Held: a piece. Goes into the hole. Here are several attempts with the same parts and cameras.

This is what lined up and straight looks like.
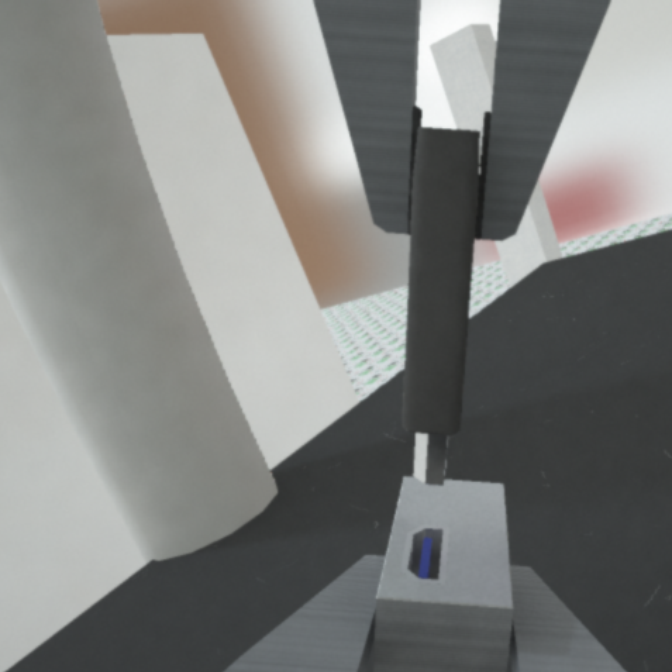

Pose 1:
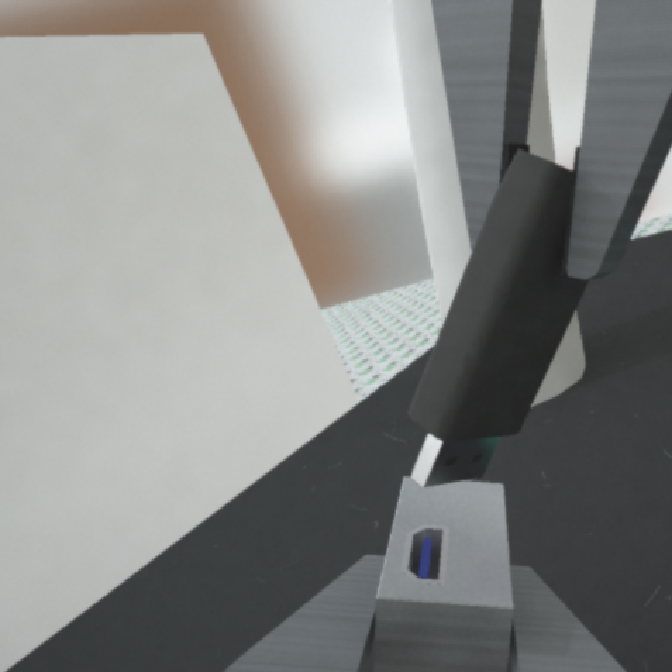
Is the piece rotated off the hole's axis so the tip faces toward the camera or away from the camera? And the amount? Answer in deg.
0°
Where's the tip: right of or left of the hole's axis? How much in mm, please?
right, 2.1 mm
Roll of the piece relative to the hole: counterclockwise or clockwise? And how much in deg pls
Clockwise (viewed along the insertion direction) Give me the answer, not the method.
clockwise, 42°
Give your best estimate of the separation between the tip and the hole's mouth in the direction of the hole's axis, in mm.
13.6 mm

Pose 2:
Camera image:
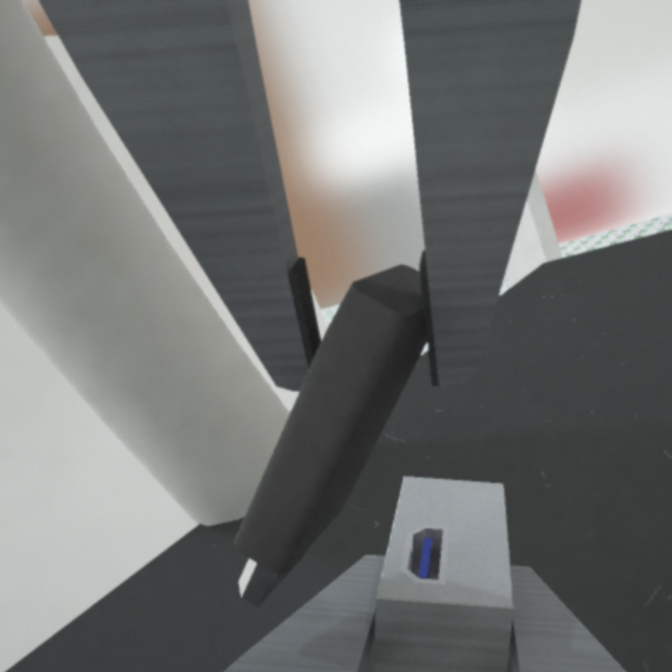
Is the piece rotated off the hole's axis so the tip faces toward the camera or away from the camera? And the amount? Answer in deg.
away, 9°
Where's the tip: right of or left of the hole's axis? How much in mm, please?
left, 23.5 mm
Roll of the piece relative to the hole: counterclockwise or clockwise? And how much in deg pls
clockwise, 14°
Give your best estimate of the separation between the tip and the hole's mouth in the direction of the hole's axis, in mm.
1.0 mm

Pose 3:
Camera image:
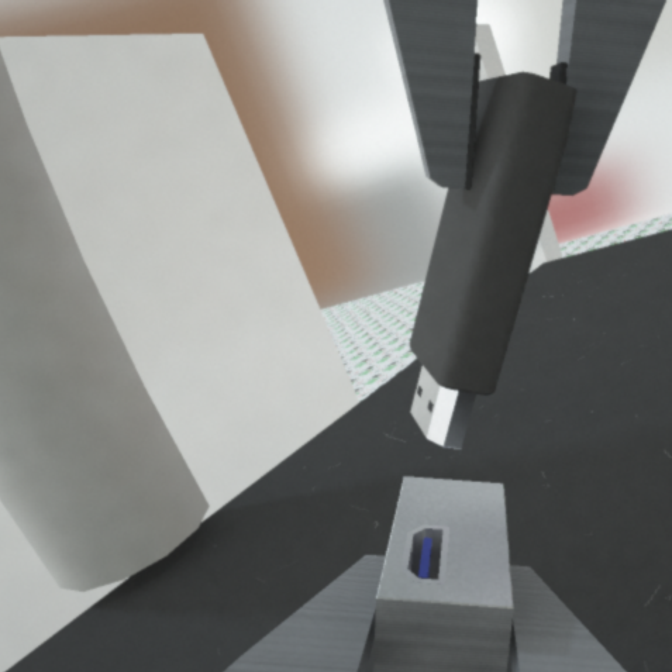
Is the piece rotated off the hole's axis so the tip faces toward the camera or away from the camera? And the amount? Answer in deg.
toward, 3°
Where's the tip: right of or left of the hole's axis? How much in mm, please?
left, 0.1 mm
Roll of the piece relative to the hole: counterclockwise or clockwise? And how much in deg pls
counterclockwise, 19°
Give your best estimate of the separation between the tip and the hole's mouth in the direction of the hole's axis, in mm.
22.5 mm

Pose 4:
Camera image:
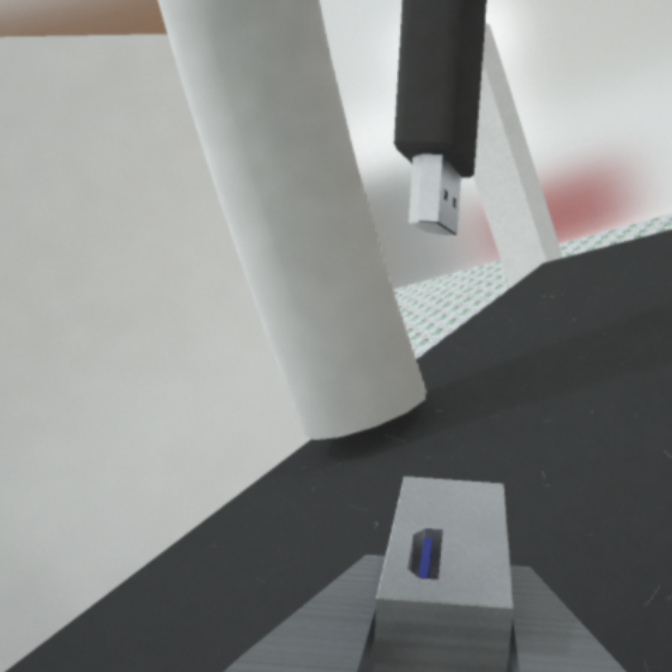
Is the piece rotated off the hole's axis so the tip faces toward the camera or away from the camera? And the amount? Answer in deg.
toward, 13°
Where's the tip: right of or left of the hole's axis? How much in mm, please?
left, 1.8 mm
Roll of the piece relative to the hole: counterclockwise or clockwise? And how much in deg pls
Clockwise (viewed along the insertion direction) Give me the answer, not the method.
clockwise, 10°
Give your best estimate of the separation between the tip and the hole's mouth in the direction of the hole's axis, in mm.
50.2 mm

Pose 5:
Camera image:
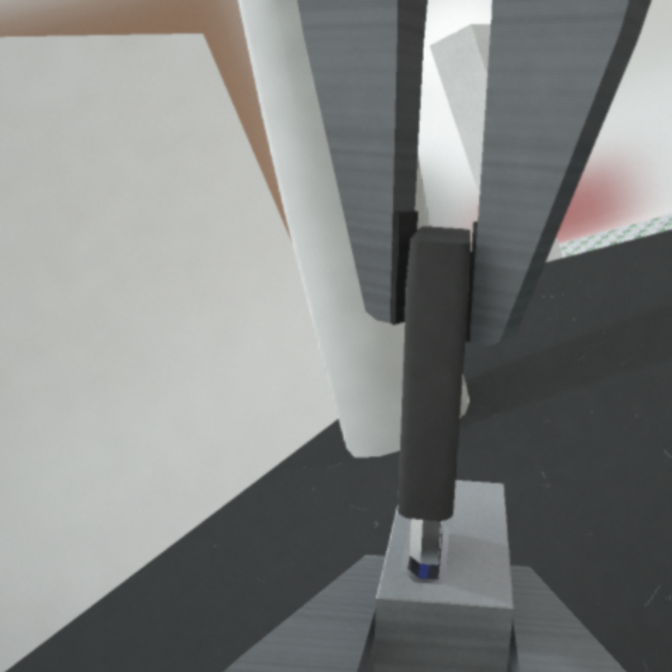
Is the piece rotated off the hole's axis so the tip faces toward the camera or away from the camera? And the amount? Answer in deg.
0°
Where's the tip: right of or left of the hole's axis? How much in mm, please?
0.0 mm
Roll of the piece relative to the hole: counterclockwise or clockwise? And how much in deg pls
0°
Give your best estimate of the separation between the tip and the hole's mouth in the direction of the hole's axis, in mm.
2.2 mm
